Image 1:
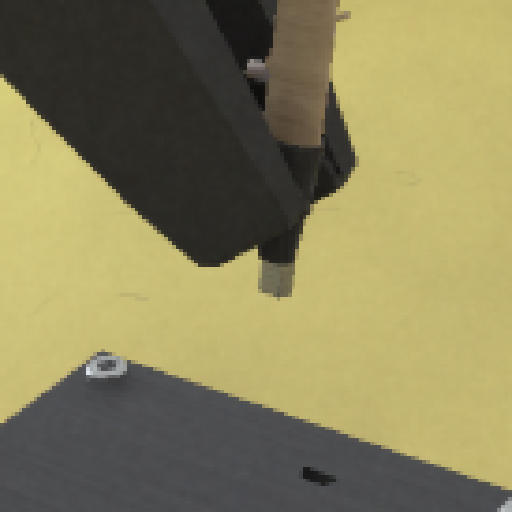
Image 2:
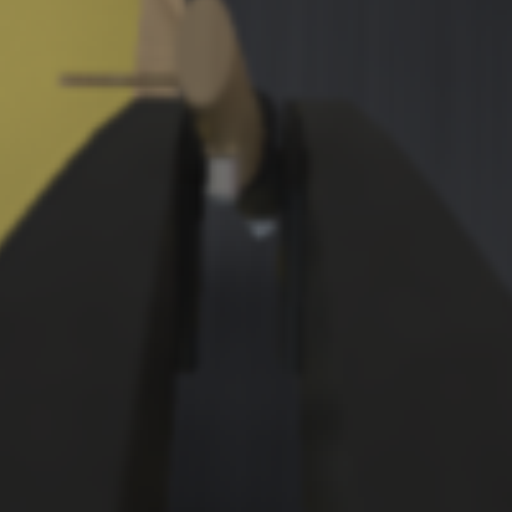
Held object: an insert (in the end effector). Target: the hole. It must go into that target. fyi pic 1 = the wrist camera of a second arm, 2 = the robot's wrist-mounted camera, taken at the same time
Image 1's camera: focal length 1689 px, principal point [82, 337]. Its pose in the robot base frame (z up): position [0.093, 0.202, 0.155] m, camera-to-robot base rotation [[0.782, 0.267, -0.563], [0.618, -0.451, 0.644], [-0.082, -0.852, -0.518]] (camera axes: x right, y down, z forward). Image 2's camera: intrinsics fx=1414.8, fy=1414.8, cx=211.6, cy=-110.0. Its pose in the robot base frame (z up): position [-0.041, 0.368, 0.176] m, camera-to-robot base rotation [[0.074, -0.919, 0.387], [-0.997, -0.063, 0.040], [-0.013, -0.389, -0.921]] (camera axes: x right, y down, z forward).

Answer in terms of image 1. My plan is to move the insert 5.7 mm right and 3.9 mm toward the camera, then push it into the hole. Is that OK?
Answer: Not yet. Tilt the insert's upper end 7.7 degrees left and 3.7 degrees toward the camera, pivoting on its tip. Turn it 2.7 degrees clockwise, as seen from its upper end. Then make that move, and push it straight in.
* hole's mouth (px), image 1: [317, 477]
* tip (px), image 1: [271, 292]
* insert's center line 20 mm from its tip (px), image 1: [289, 154]
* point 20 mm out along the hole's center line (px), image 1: [315, 357]
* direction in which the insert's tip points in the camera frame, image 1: [-0.06, 0.88, 0.47]
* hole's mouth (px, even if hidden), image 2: [265, 194]
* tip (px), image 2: [265, 211]
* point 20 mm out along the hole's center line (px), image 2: [269, 157]
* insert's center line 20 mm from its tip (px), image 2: [240, 146]
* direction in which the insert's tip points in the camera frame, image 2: [0.13, 0.46, 0.88]
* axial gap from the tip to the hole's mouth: 28.0 mm
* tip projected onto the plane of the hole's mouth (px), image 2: [259, 255]
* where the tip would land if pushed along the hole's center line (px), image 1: [276, 461]
